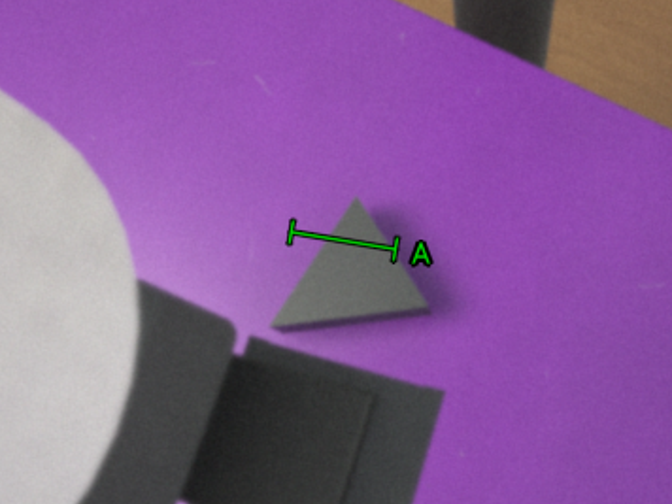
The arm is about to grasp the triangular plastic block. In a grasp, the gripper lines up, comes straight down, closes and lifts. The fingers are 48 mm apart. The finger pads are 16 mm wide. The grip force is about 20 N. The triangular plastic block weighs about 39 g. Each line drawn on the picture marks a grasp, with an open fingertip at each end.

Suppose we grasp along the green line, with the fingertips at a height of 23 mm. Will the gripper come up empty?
Yes.
